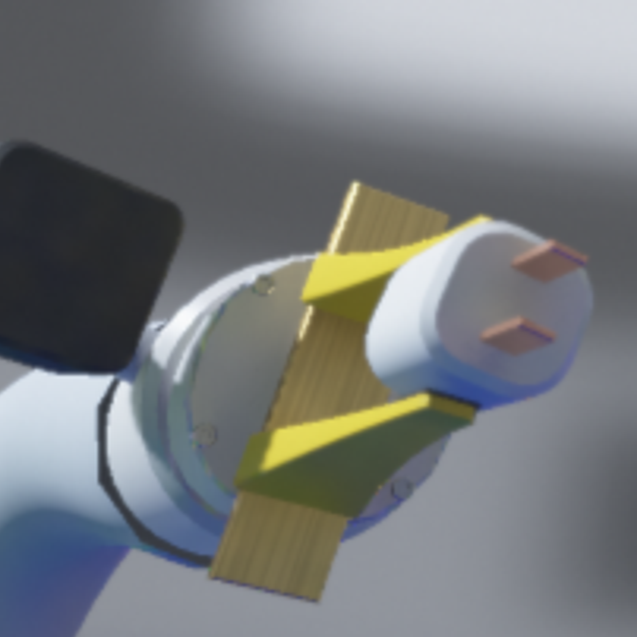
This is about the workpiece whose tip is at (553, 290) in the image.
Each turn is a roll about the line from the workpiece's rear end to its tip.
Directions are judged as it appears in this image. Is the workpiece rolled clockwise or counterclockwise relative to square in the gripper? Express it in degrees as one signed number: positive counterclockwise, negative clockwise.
-6

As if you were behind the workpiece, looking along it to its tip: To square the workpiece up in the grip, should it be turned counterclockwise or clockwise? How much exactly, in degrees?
Clockwise, 6 deg
